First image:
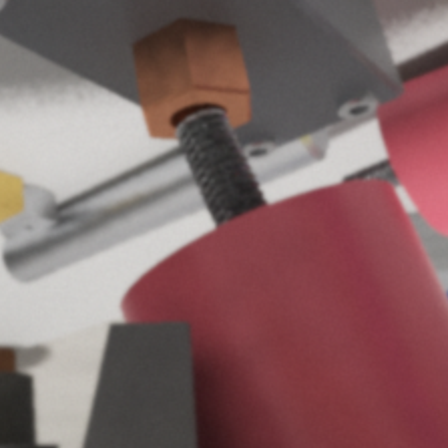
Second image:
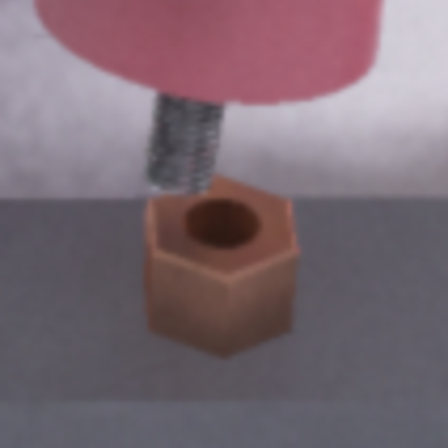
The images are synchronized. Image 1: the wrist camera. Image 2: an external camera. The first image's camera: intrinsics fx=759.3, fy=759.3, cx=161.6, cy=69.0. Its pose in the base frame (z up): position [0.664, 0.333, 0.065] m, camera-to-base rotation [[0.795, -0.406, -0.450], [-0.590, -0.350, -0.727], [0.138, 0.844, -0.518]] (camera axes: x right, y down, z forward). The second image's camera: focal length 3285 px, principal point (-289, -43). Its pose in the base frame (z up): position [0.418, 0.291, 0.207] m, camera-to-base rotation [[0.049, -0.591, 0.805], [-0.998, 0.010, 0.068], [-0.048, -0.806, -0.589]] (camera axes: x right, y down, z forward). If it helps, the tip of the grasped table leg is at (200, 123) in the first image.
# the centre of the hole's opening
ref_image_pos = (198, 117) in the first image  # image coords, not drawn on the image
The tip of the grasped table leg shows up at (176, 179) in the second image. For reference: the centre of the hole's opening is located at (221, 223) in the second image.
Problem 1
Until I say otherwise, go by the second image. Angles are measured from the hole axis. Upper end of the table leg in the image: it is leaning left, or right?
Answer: right

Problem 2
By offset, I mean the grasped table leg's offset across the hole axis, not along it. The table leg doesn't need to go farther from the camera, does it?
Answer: No, it doesn't.

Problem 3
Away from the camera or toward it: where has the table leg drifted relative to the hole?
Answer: Away from it

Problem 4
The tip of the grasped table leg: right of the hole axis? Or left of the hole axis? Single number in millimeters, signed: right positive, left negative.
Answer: -3.9

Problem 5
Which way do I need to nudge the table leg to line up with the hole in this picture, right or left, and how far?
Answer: Right, 3.9 mm

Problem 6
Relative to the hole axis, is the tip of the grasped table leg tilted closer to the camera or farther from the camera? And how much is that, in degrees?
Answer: closer, 10.9 degrees

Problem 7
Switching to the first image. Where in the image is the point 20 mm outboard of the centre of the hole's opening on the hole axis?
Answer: (231, 296)

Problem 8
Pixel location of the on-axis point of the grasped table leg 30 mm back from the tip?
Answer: (332, 417)

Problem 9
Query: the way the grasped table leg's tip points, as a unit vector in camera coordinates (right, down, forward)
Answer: [-0.35, -0.80, 0.49]

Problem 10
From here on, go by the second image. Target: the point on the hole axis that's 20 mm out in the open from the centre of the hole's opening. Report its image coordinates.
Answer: (232, 33)

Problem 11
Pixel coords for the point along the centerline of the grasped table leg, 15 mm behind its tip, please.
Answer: (205, 20)

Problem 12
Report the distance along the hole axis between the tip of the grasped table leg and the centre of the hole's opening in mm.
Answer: 3.0 mm

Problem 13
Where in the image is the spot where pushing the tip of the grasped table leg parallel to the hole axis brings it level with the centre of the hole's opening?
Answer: (175, 206)

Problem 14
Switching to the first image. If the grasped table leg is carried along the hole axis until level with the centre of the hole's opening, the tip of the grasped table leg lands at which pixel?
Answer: (195, 99)
